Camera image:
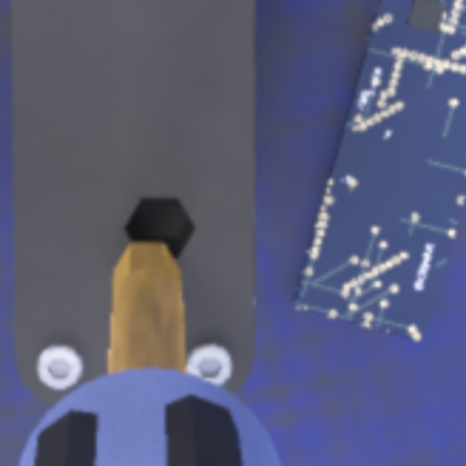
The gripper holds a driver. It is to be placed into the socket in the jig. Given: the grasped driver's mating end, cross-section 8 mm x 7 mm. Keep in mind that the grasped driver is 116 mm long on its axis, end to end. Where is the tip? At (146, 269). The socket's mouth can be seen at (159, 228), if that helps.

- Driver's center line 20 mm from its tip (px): (147, 338)
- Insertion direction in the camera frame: [0.00, -0.06, 1.00]
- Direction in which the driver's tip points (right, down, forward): [-0.01, -0.14, 0.99]
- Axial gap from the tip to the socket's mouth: 2.8 mm
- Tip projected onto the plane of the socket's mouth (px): (146, 263)
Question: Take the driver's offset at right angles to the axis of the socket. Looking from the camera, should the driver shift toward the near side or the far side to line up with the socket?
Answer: Near side
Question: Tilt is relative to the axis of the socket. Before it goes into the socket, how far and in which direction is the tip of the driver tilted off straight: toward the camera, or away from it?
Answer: 4.7° toward the camera
